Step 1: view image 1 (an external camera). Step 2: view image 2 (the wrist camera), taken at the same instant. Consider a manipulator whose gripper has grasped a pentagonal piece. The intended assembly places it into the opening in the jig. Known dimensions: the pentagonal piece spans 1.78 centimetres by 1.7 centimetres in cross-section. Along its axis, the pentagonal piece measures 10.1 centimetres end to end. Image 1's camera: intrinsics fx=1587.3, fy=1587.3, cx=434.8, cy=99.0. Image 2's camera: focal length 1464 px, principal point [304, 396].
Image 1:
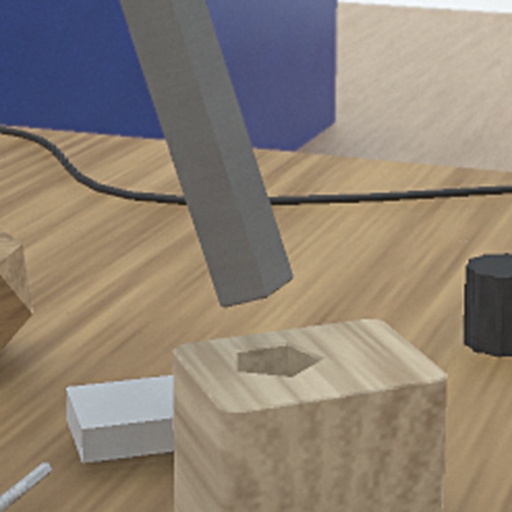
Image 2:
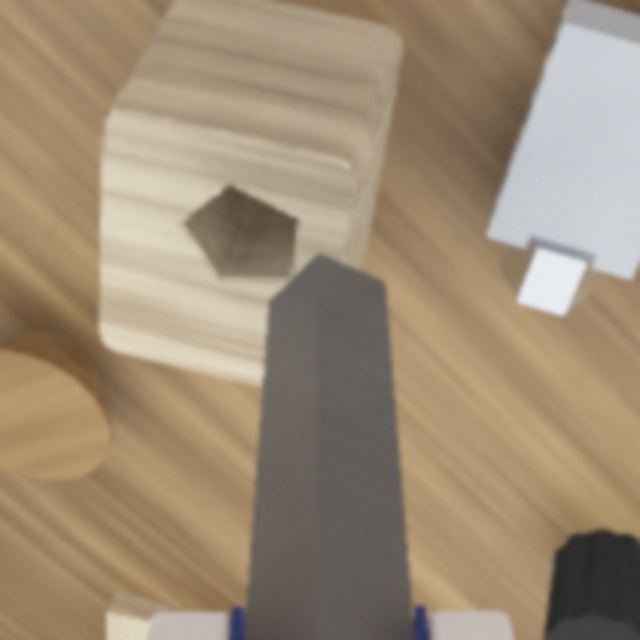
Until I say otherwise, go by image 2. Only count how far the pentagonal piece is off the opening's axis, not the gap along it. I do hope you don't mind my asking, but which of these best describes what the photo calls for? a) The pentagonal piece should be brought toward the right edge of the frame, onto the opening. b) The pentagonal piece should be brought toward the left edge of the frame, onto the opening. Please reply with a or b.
b
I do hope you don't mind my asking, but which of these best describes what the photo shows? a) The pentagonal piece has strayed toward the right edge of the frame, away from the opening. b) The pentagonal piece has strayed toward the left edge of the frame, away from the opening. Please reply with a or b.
a
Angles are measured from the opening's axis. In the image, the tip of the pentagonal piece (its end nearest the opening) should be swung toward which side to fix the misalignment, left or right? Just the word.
right
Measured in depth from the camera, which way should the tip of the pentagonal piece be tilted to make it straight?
Toward the camera
